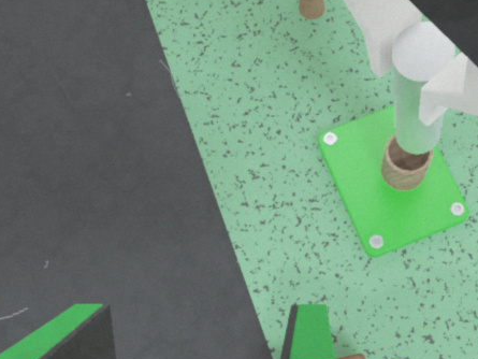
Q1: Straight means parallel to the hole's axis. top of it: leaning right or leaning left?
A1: left

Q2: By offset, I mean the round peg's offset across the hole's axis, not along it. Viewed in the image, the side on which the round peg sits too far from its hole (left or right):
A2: Right

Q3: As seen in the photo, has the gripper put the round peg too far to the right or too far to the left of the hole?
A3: It has put it too far to the right.

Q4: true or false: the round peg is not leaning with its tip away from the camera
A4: false
